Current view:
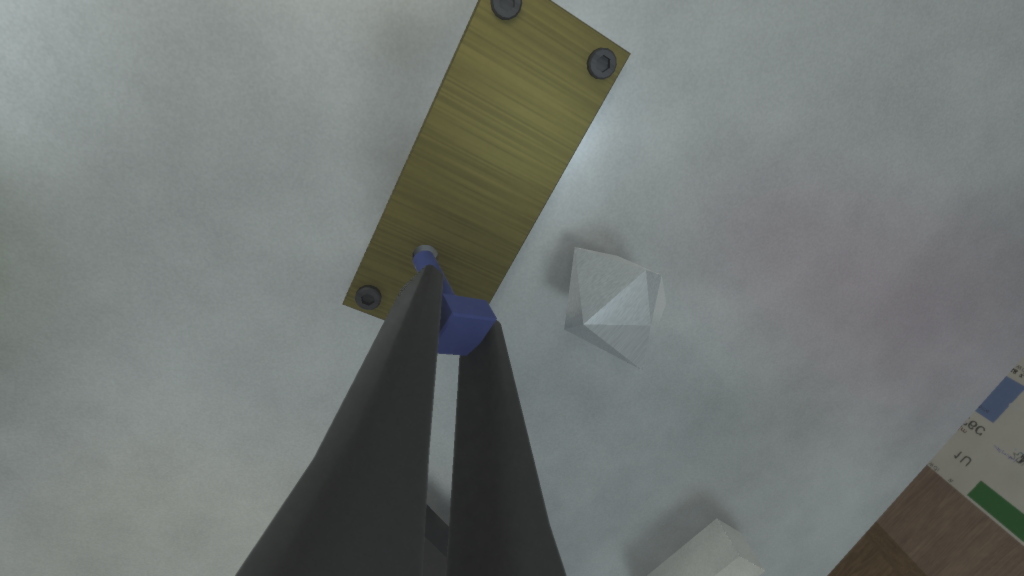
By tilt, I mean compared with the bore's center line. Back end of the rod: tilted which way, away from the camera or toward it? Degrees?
Away from the camera, 16.5°
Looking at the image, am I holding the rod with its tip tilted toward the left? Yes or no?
Yes
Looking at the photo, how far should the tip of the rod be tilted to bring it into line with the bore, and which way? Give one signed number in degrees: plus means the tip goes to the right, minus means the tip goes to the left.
20.3°
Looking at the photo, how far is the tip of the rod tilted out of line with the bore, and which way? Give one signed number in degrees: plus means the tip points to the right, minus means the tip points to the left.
-20.3°
